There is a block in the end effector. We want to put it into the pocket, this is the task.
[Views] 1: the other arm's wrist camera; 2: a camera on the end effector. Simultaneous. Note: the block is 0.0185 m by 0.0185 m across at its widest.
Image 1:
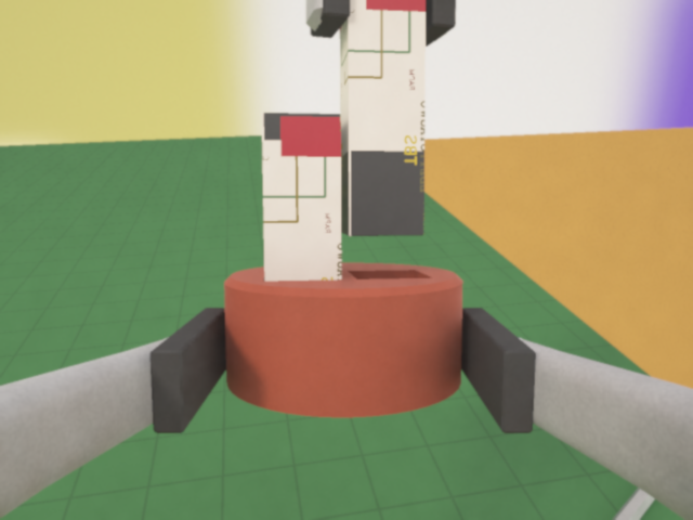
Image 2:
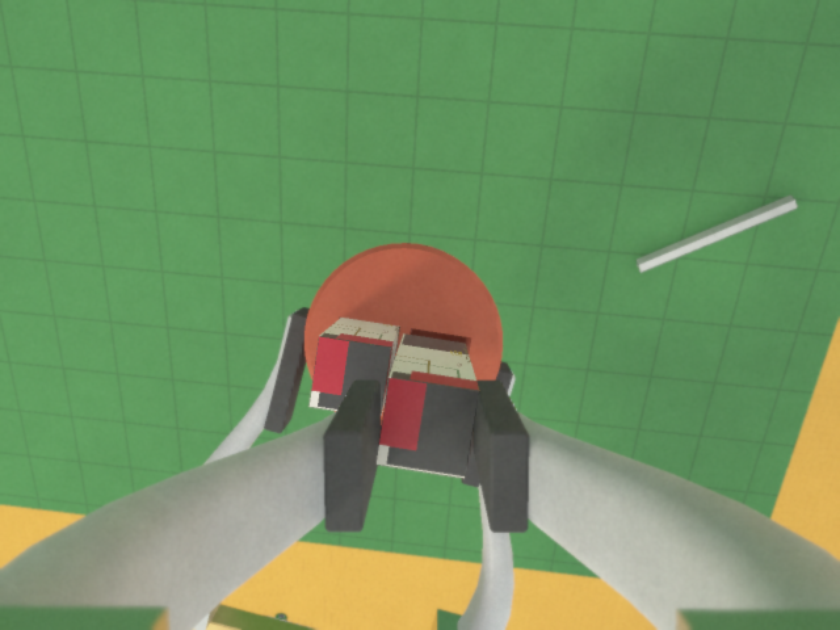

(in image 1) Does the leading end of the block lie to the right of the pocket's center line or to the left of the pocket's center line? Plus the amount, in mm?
left, 2.1 mm

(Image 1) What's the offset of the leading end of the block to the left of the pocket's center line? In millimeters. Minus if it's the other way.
+2.1

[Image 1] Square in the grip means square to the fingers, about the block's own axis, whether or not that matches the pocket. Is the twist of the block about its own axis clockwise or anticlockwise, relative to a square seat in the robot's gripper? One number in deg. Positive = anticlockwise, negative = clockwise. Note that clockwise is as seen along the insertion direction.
-9.0
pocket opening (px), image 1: (388, 274)
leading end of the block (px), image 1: (380, 234)
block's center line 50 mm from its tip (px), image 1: (380, 35)
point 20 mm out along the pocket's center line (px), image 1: (388, 197)
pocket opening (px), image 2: (436, 363)
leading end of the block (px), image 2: (429, 368)
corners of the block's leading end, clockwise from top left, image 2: (403, 333), (465, 343), (455, 403), (394, 394)
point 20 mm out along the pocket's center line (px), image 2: (437, 375)
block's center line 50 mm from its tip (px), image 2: (427, 411)
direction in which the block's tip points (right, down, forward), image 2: [0.02, -0.11, 0.99]
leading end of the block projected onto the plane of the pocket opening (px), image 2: (429, 362)
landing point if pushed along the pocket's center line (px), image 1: (380, 274)

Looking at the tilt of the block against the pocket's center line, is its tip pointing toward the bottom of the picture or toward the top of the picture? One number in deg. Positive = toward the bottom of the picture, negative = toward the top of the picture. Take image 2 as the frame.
-0.1
